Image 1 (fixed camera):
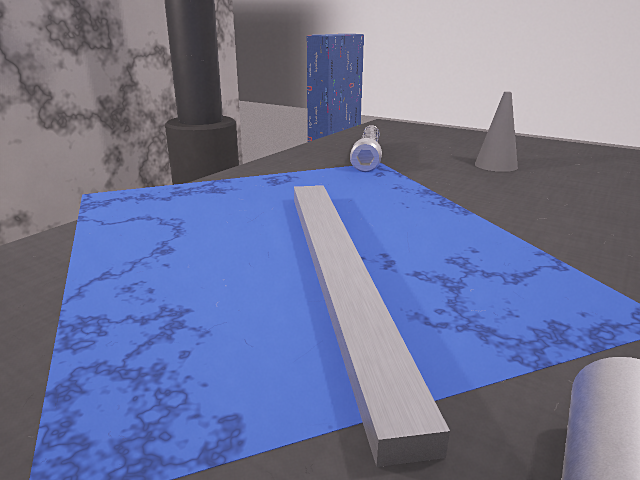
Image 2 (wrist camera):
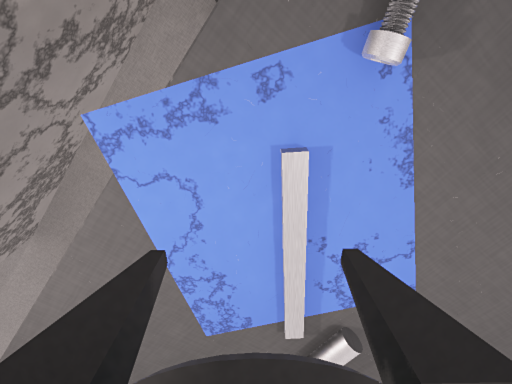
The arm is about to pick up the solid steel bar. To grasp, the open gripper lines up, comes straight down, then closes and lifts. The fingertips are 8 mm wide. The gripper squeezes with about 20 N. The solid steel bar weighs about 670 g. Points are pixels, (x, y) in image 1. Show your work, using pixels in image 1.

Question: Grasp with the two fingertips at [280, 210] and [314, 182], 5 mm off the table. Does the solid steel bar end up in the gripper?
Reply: Way in: clear.
The fingers overlap it by 8 mm from their tips.
They meet a corner or a slope.
That's too steep for friction to hold.
Answer: No
